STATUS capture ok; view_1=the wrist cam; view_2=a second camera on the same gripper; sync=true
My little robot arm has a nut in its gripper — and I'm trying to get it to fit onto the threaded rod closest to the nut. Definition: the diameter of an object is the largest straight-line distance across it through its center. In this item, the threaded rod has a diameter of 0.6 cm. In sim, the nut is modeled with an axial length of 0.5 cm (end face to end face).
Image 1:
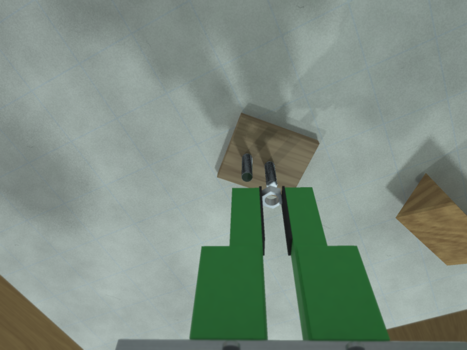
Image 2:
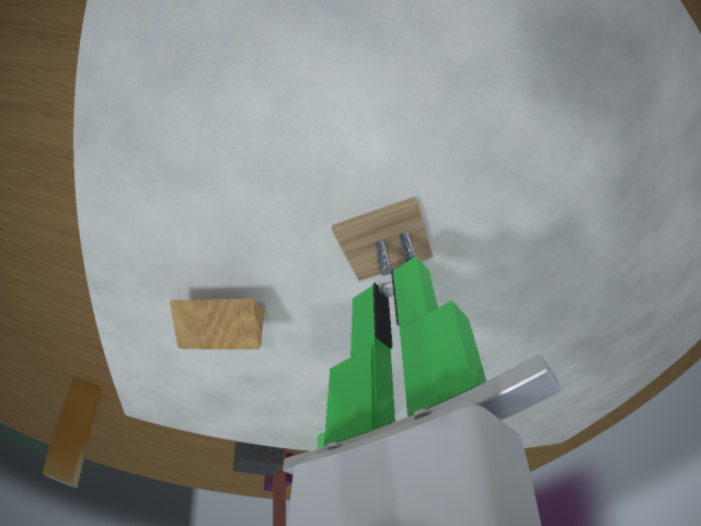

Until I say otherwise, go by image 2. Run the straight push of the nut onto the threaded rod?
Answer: Not yet. Tilt the nut's rear end 3° right and 6° farther from the camera, pivoting on its leading end. Shift the nut 1 mm left. Then guide it straight on.
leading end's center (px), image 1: (271, 193)
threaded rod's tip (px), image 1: (271, 185)
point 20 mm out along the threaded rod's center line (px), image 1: (274, 207)
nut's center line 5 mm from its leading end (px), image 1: (271, 200)
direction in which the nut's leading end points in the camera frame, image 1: [0.05, -0.59, 0.81]
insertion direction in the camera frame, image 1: [0.04, -0.49, 0.87]
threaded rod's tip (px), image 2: (386, 272)
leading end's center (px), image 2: (389, 282)
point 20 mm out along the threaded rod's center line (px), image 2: (392, 301)
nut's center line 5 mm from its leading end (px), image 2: (390, 288)
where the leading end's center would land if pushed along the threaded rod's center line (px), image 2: (387, 271)
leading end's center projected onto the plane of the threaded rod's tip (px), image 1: (270, 185)
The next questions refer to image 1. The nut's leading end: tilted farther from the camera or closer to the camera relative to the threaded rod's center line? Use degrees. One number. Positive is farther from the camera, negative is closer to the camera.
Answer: -6
